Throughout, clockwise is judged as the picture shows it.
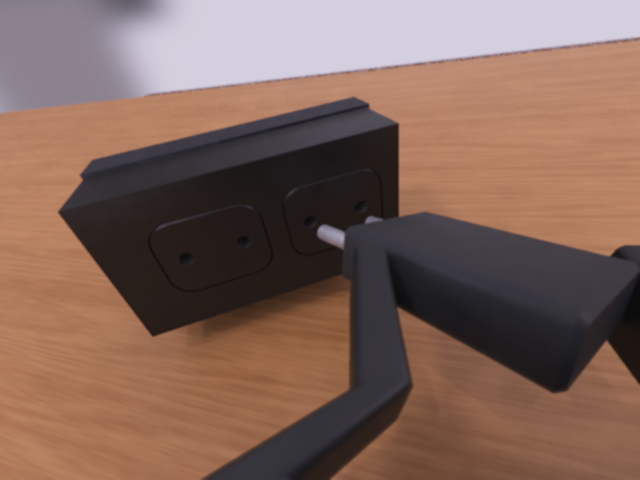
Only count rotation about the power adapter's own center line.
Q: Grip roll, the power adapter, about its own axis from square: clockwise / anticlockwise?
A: Clockwise
